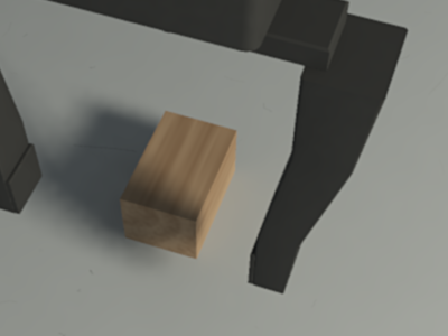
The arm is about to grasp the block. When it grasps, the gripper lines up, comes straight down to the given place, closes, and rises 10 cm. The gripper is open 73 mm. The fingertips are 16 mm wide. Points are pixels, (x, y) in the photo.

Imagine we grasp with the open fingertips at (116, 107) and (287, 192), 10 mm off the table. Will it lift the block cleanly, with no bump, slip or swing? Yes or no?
Yes
